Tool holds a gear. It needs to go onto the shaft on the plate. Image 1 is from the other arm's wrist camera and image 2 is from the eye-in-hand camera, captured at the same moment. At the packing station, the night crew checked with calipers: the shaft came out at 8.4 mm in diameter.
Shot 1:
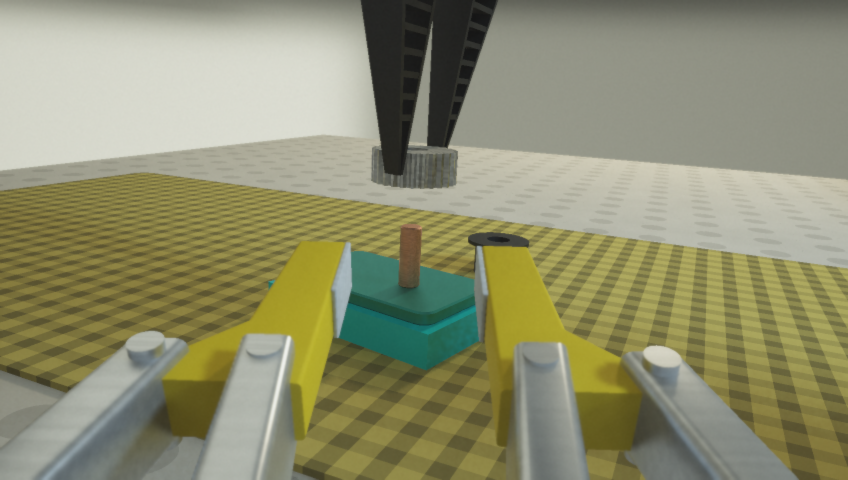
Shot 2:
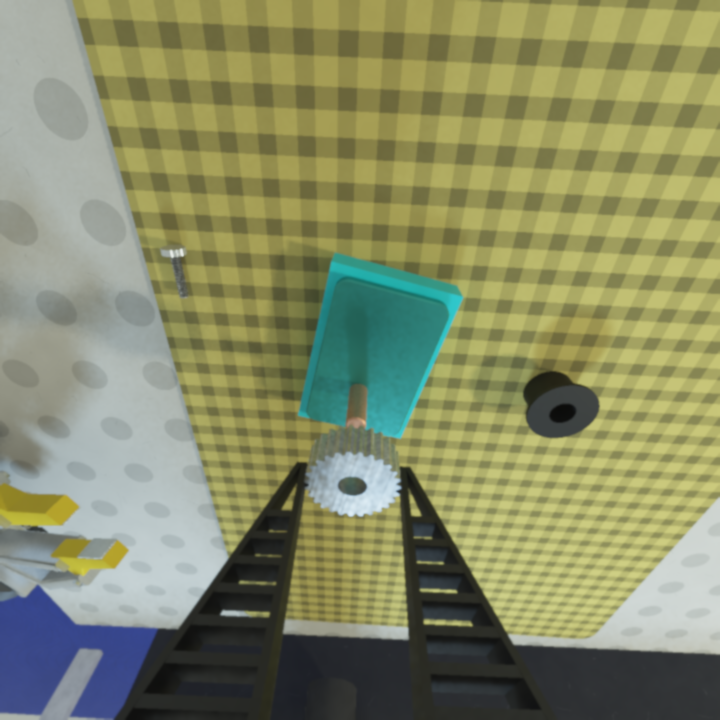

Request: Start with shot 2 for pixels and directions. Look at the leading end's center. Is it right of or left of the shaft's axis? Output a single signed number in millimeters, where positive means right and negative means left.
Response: +0.4

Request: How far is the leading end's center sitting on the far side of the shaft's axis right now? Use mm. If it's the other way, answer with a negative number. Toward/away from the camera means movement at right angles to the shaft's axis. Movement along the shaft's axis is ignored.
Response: -0.1

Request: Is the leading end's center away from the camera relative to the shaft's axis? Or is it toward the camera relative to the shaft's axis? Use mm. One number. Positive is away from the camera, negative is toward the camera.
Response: -0.1

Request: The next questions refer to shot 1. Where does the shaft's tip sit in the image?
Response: [411, 225]

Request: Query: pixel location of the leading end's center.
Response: [413, 181]

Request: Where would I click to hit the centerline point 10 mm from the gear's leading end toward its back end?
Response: [414, 155]

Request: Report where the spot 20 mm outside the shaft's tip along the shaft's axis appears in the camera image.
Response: [413, 174]

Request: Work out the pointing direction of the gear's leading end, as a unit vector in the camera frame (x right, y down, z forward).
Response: [-0.05, 0.97, 0.24]

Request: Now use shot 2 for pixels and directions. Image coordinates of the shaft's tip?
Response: [355, 426]

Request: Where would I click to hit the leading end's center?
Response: [354, 458]

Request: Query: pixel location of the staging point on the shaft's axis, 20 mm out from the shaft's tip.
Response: [352, 464]

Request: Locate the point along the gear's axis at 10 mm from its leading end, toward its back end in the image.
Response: [352, 480]

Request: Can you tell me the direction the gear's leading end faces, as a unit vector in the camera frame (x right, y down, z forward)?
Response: [0.04, -0.53, 0.85]

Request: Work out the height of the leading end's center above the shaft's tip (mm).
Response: 17.1 mm

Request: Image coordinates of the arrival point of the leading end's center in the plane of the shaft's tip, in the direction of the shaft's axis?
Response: [356, 426]

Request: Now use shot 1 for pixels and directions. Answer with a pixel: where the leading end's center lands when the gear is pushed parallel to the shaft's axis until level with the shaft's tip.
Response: [411, 225]
